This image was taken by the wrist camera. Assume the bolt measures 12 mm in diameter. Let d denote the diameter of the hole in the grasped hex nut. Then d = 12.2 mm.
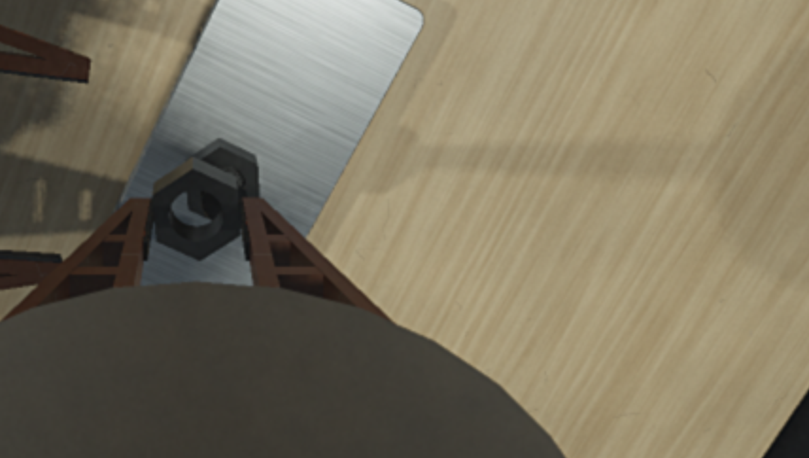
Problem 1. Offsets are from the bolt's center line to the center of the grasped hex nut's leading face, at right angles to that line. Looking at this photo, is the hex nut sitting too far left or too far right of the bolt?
It's sitting too far left.
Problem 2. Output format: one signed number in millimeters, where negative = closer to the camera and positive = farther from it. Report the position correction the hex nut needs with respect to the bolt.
3.5
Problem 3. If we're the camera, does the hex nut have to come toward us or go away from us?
away from us
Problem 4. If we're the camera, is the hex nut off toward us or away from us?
toward us
